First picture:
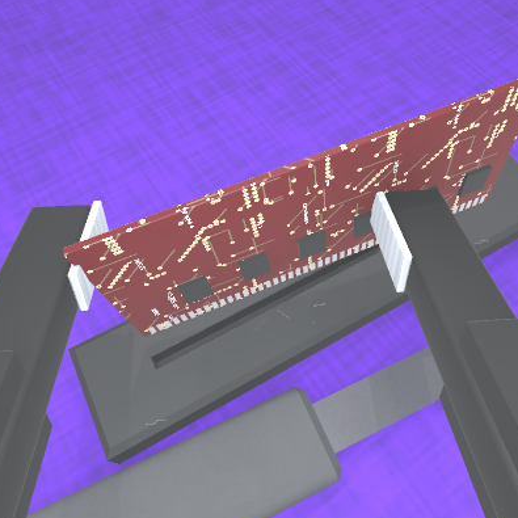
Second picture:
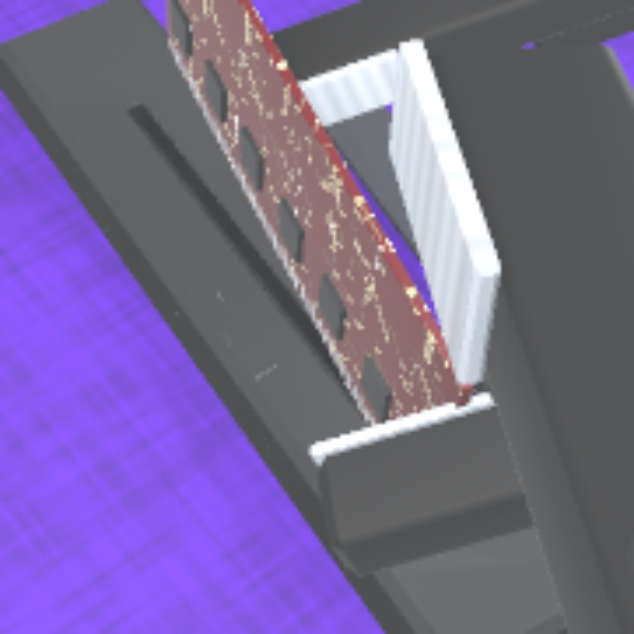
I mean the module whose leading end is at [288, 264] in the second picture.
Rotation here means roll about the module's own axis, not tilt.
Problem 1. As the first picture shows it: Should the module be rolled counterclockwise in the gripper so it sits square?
no
